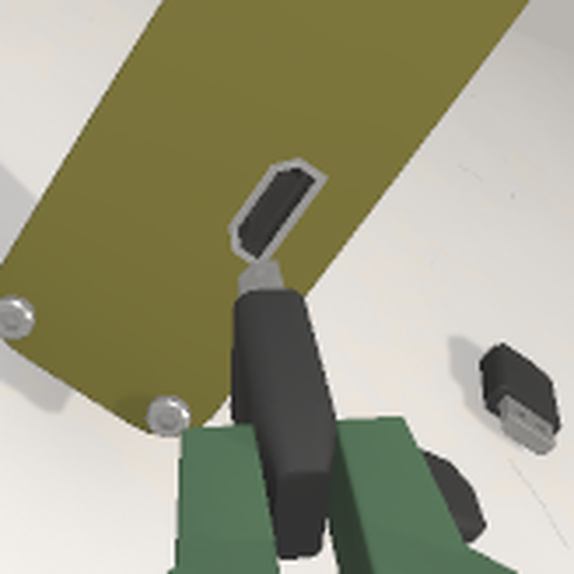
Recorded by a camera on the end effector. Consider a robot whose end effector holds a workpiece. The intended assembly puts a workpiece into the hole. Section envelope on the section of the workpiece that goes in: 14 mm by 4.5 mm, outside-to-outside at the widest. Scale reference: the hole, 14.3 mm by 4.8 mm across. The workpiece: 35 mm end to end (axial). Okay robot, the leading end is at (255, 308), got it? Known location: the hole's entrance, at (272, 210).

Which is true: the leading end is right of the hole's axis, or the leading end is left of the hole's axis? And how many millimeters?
right, 2 mm

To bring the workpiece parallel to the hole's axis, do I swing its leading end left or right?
right

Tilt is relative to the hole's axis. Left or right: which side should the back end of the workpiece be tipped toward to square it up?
Left

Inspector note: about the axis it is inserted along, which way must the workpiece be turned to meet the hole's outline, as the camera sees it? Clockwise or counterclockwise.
clockwise

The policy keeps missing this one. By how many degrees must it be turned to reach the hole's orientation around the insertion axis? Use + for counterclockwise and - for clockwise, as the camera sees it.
-31°

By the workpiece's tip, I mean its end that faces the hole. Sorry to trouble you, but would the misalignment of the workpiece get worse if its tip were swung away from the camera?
No

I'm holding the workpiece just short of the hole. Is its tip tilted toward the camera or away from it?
Toward the camera.

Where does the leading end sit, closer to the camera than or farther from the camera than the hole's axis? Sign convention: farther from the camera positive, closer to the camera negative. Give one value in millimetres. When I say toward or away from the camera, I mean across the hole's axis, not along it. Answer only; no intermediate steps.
4

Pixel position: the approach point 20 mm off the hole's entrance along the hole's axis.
(251, 269)

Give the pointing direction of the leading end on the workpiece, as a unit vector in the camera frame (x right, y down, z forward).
[-0.06, -0.66, 0.75]

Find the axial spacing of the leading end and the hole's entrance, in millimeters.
21 mm

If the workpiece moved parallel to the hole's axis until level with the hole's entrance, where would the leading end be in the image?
(277, 242)
